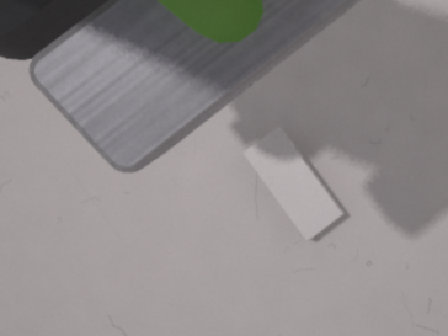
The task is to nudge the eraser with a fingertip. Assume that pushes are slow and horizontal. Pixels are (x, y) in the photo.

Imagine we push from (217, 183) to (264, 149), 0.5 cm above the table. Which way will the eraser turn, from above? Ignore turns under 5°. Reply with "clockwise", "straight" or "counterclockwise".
clockwise
